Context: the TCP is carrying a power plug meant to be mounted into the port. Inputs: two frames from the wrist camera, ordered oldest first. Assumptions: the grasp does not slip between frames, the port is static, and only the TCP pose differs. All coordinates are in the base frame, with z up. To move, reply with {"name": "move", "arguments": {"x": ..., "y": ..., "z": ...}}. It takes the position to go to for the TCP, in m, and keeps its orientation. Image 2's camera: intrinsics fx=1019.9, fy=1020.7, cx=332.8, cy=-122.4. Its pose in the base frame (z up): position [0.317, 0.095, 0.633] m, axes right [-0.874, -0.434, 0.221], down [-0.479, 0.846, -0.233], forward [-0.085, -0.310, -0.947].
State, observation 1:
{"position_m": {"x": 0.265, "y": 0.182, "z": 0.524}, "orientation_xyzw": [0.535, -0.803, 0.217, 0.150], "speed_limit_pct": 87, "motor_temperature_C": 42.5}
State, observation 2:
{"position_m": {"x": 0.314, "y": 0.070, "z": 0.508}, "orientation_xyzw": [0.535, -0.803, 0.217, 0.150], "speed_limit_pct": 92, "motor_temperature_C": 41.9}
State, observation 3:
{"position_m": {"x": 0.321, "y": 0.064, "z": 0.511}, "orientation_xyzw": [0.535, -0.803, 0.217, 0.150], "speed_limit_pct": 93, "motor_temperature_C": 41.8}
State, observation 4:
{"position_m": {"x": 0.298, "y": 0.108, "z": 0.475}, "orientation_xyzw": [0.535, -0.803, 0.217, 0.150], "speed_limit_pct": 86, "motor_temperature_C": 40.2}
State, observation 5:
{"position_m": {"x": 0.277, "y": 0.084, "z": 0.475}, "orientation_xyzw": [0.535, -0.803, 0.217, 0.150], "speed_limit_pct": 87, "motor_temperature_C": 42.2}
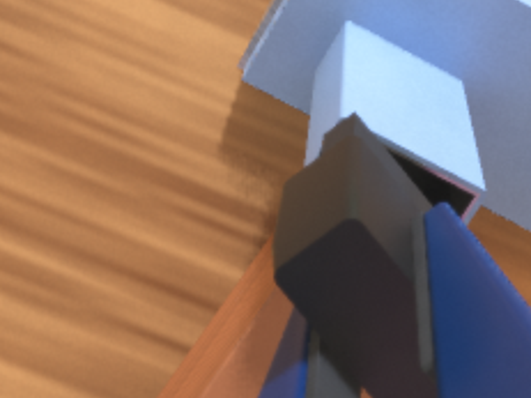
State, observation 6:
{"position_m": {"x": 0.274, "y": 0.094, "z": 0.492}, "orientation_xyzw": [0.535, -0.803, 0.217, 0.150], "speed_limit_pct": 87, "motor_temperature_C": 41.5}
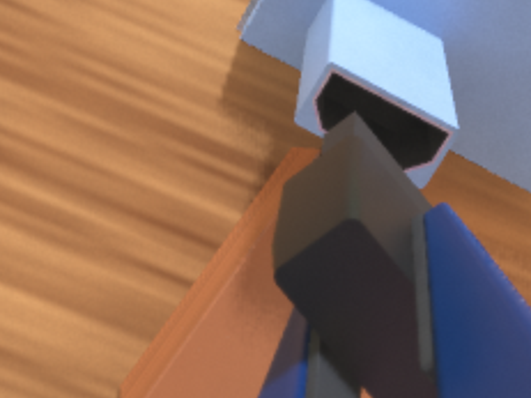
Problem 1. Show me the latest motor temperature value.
41.5 C

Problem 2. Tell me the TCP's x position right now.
0.274

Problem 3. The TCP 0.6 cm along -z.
{"name": "move", "arguments": {"x": 0.274, "y": 0.094, "z": 0.486}}

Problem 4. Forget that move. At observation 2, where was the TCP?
{"x": 0.314, "y": 0.070, "z": 0.508}

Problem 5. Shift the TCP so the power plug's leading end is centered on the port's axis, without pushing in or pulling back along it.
{"name": "move", "arguments": {"x": 0.272, "y": 0.097, "z": 0.490}}
